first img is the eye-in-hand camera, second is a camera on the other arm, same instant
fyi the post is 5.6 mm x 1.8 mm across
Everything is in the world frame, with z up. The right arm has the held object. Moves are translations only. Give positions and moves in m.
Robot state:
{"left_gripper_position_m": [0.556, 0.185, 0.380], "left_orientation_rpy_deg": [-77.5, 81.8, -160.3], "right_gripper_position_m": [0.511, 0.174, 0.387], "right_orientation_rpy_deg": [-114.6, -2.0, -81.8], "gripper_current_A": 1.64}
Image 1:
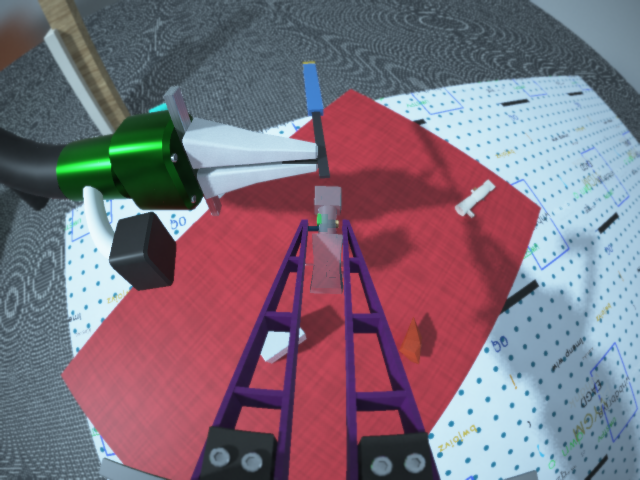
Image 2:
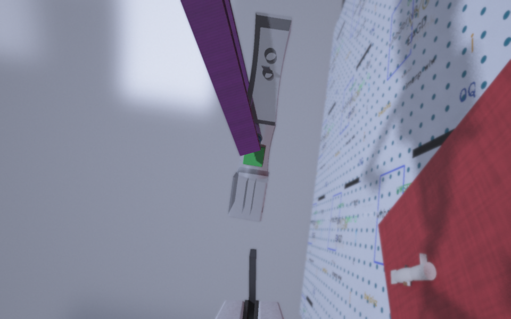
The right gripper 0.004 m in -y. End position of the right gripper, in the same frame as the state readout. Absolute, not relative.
[0.511, 0.170, 0.387]
